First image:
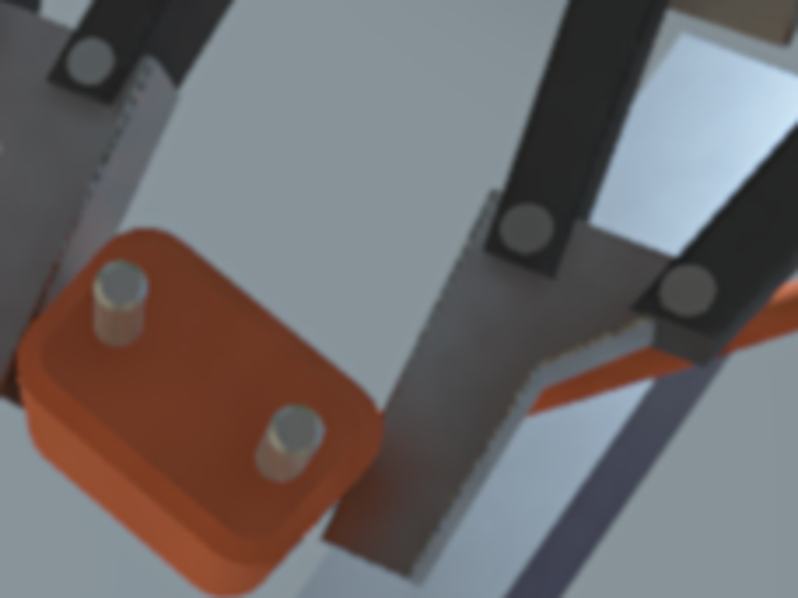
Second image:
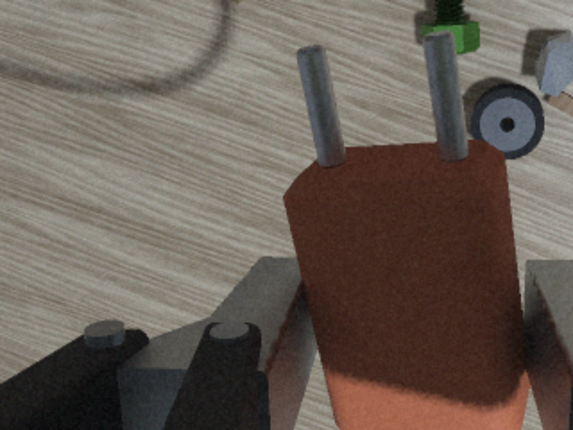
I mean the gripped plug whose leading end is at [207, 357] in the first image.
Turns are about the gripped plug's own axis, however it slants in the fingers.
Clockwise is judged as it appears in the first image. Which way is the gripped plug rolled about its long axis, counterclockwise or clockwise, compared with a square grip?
clockwise
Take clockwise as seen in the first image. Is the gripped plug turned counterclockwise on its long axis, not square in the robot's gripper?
no
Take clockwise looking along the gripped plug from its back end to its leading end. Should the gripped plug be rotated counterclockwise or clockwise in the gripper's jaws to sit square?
clockwise
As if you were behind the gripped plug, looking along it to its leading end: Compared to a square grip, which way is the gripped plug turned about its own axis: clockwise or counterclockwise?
counterclockwise
